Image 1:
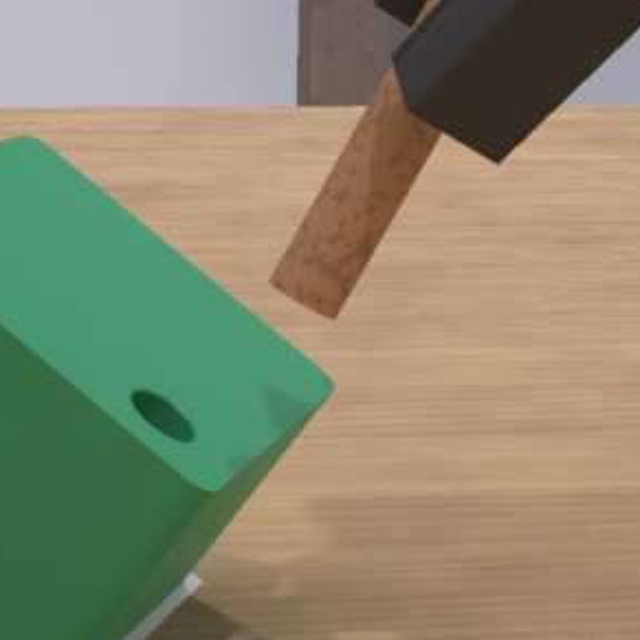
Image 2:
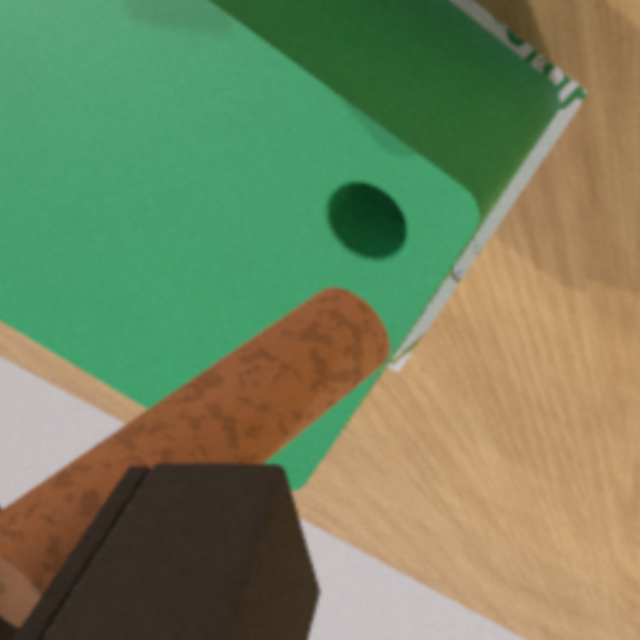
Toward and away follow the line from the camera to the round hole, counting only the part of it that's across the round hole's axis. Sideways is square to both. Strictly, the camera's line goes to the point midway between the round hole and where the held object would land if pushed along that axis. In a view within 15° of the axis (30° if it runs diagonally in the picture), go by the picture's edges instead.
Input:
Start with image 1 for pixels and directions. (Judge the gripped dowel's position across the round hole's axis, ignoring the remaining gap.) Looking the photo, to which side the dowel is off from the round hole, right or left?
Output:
Right
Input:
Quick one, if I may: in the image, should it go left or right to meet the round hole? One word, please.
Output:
left
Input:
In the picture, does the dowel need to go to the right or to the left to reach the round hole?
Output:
It needs to go to the left.
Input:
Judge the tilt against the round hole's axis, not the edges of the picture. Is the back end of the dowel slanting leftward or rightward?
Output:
It slants leftward.
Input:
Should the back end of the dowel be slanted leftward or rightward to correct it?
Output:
It should be slanted rightward.
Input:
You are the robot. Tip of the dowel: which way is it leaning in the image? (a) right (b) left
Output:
a
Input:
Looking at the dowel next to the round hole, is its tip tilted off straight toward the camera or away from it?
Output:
Its tip is tilted off toward the camera.
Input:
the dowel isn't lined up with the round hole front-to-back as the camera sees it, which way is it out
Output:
forward, toward the camera
